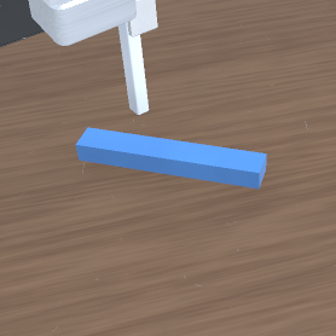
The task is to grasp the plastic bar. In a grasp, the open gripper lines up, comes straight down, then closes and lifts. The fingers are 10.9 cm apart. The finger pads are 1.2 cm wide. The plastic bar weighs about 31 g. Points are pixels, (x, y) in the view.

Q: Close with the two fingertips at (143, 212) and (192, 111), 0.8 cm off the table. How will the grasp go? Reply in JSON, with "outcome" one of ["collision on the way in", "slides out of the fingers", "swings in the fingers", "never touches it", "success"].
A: {"outcome": "success"}
